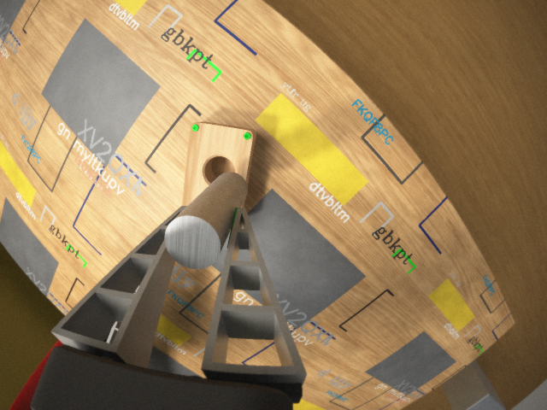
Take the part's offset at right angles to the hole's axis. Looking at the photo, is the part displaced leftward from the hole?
No

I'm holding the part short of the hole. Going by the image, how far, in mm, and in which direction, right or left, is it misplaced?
16.1 mm, right

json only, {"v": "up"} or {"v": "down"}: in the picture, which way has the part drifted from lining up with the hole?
{"v": "down"}
